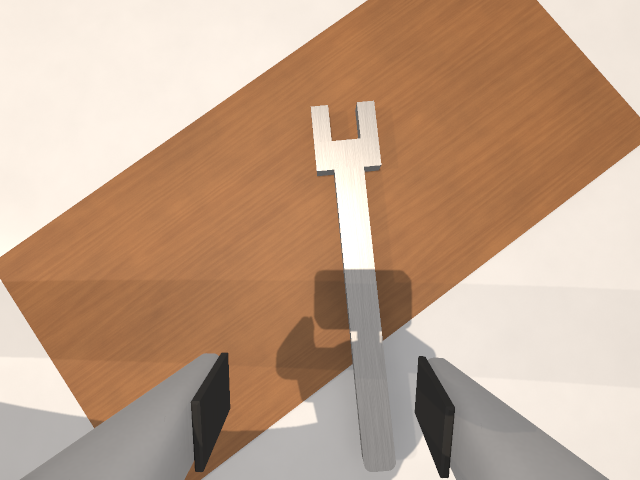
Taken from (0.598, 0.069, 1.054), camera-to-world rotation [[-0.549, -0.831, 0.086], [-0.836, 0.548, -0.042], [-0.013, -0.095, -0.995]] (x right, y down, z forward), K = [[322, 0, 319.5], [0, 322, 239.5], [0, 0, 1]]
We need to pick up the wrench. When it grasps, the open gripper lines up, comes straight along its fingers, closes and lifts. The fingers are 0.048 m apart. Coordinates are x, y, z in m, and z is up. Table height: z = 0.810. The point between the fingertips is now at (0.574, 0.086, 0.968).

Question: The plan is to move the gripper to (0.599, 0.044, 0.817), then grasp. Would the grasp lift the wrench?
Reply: Yes

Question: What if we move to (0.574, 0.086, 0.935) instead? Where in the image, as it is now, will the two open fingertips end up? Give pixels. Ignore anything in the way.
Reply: (256, 349) and (389, 351)

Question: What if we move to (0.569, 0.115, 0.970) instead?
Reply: (137, 467) and (330, 472)

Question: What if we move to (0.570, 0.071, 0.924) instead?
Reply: (297, 330) and (418, 332)

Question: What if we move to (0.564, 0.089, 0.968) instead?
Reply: (238, 421) and (426, 425)
